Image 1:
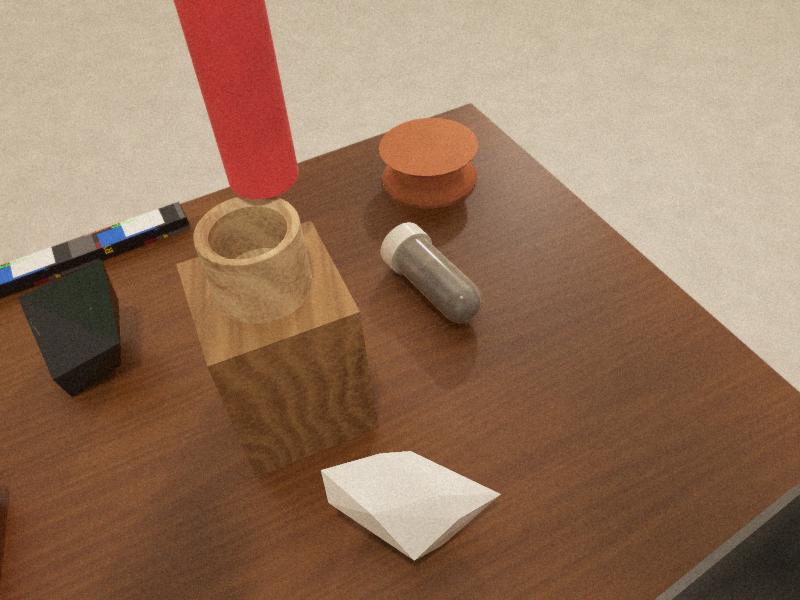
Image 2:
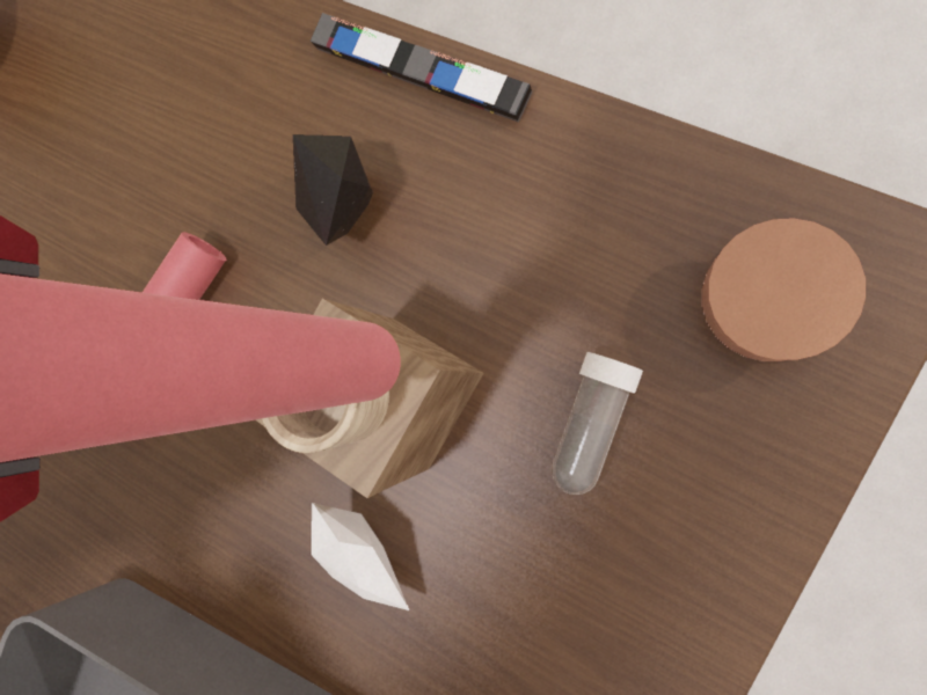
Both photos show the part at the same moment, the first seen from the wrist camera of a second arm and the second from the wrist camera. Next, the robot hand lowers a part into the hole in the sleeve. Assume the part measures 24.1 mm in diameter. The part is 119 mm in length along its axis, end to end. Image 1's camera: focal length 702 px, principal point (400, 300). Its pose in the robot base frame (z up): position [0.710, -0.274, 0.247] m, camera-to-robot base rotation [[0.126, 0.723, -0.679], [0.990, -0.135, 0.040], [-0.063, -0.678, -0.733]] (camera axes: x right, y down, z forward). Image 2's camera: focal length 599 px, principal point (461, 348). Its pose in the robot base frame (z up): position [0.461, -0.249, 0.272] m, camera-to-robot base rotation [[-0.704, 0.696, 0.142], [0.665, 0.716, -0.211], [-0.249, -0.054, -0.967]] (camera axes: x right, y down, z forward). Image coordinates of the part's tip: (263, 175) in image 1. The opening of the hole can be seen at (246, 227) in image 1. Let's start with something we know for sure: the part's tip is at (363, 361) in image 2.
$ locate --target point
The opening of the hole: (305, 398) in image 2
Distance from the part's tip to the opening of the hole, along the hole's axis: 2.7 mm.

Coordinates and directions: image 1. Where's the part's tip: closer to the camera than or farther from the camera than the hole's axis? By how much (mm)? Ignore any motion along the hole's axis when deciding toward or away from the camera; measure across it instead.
Farther, 21.4 mm
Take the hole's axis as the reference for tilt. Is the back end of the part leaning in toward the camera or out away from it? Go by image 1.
toward
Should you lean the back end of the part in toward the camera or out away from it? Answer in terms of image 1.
away
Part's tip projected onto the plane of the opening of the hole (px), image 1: (265, 181)
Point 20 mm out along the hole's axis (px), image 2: (270, 400)
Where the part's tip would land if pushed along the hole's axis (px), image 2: (367, 361)
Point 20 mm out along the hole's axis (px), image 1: (231, 177)
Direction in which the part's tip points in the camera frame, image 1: [0.05, 0.64, 0.76]
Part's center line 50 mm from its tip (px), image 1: (229, 40)
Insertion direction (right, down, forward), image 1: [0.06, 0.68, 0.73]
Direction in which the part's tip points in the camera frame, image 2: [0.28, 0.01, 0.96]
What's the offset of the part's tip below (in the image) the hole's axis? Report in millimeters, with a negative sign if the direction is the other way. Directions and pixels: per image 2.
-11.5
